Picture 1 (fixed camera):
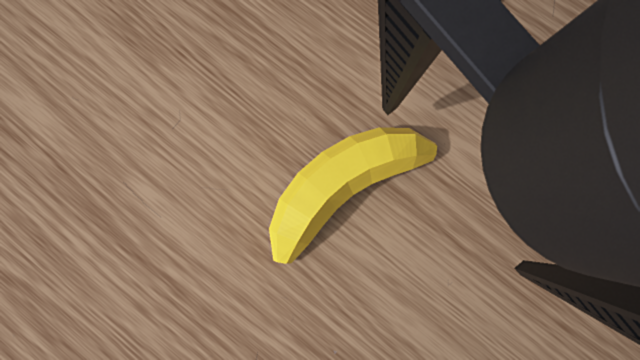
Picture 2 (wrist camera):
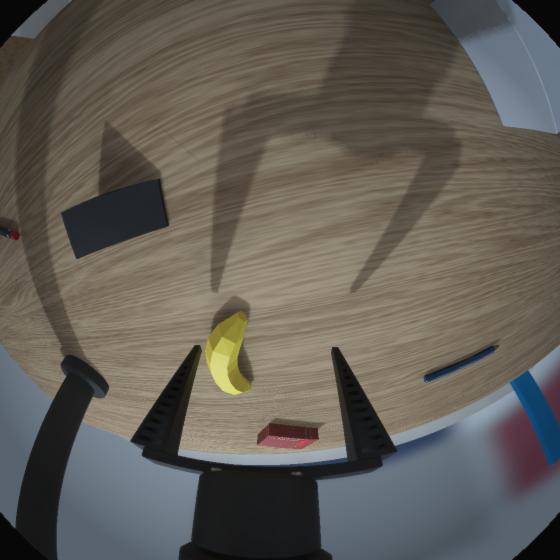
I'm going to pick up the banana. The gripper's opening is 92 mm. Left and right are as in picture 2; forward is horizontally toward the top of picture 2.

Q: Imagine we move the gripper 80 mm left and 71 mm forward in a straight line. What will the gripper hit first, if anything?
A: Nothing
